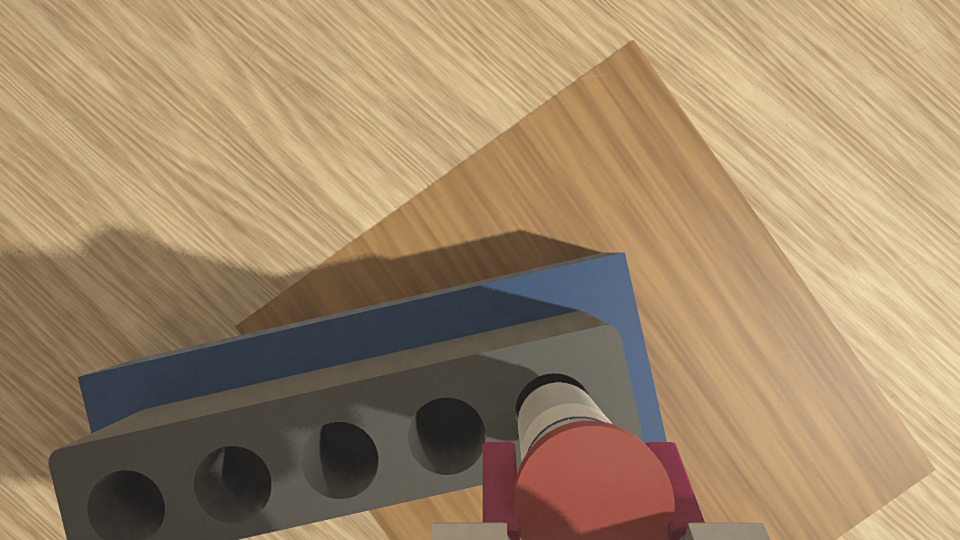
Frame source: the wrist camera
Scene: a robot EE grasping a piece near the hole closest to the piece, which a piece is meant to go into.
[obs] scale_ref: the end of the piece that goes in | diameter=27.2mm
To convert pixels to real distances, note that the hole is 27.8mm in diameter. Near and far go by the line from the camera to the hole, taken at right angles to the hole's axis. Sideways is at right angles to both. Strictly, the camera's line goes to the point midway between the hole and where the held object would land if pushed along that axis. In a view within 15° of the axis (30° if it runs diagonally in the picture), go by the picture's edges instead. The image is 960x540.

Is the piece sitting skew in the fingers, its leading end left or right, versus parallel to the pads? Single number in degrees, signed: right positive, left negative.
2.0
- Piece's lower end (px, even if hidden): (558, 423)
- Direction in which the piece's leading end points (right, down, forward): [0.04, 0.03, 1.00]
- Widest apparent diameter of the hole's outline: 78 px
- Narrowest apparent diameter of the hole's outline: 77 px
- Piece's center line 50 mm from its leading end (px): (575, 463)
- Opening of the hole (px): (554, 412)
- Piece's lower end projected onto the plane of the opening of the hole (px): (553, 412)
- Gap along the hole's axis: 15 mm
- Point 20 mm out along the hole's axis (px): (561, 427)
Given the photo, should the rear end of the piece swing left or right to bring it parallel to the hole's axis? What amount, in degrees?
Right, 0.4°
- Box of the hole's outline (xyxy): [515, 373, 593, 450]
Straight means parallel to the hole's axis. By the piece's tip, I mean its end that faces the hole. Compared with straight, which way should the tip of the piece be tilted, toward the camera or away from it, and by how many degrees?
Toward the camera, 3.9°
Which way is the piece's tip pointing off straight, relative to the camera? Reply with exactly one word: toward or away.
away
